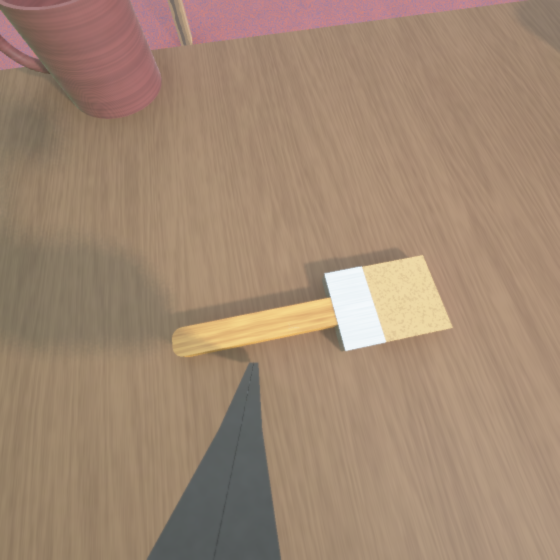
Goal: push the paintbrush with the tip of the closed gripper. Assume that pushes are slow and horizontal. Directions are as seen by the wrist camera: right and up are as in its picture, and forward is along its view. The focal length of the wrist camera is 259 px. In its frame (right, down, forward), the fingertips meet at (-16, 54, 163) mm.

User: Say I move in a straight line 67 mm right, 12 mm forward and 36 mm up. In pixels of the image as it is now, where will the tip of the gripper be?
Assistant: (354, 307)

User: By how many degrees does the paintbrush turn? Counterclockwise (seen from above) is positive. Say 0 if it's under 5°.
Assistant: 0
